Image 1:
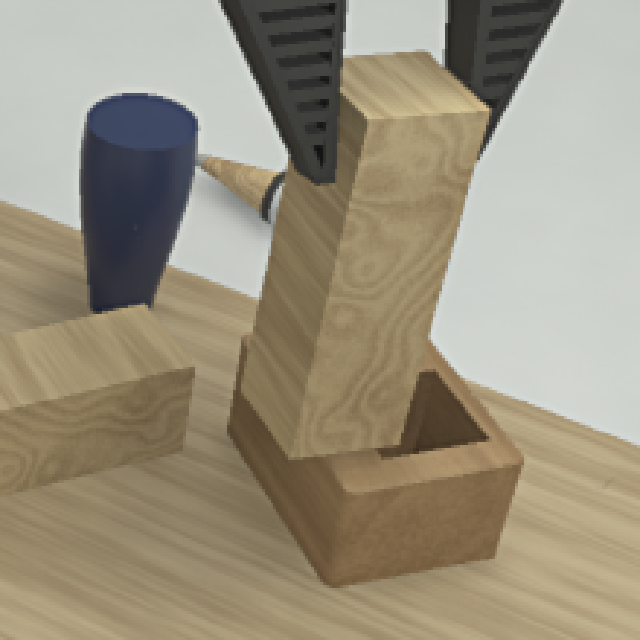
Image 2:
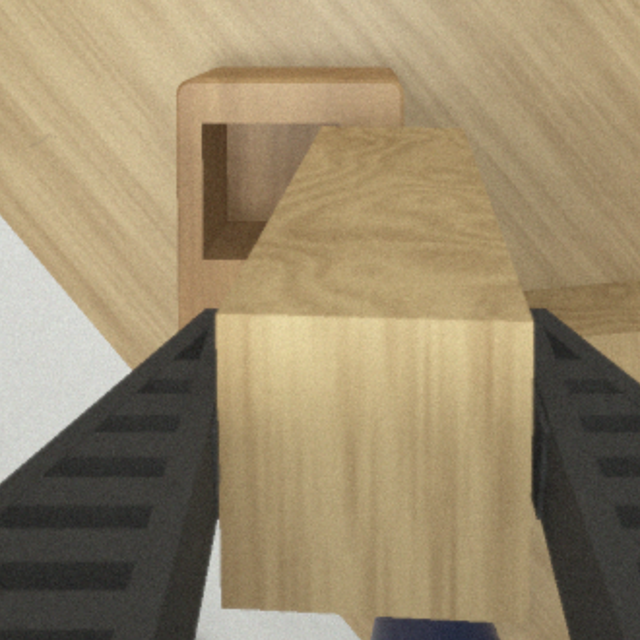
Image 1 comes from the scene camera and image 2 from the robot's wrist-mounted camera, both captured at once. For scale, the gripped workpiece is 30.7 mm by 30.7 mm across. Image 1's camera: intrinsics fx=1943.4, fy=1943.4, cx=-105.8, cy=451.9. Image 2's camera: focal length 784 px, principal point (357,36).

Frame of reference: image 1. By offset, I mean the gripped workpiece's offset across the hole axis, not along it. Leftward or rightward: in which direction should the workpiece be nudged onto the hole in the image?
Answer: Rightward
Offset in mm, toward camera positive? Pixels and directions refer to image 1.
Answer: 15.0 mm
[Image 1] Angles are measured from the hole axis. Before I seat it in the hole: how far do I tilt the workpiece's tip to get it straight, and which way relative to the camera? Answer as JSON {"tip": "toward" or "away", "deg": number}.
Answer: {"tip": "away", "deg": 3}
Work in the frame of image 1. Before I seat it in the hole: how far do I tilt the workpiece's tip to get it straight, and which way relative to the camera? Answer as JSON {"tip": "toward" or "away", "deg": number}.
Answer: {"tip": "away", "deg": 3}
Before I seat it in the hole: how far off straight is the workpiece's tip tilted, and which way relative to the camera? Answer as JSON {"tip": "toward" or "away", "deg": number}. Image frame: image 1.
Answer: {"tip": "toward", "deg": 3}
